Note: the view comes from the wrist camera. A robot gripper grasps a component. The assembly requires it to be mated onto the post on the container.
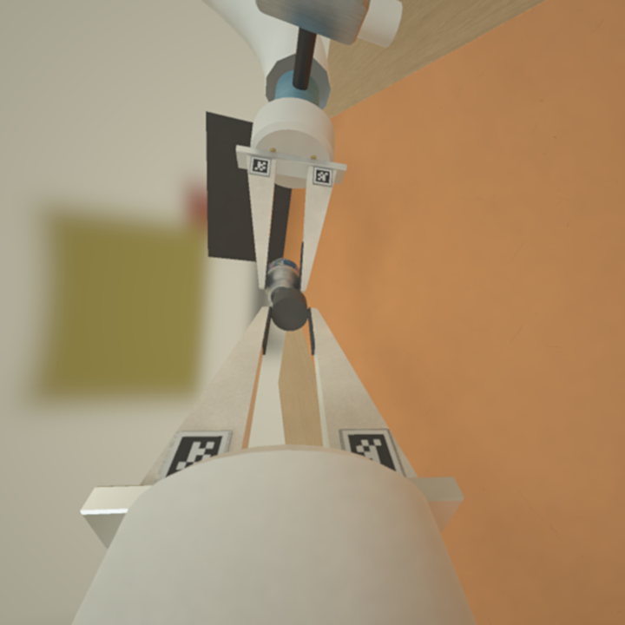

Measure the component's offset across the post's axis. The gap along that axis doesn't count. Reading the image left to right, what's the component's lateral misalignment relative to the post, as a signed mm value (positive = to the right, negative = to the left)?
+6.5 mm
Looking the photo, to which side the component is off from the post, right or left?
Right
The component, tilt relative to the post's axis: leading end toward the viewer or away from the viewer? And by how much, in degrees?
1° toward
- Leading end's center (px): (289, 303)
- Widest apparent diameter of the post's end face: 26 px
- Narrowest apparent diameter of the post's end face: 24 px
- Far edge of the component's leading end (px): (288, 318)
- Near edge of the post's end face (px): (281, 285)
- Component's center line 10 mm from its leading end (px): (289, 309)
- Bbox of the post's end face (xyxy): [268, 285, 293, 309]
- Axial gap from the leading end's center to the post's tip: 7.3 mm
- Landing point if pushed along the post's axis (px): (290, 299)
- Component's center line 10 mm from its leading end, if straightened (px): (289, 309)
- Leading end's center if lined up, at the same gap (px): (280, 301)
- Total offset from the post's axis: 6.6 mm
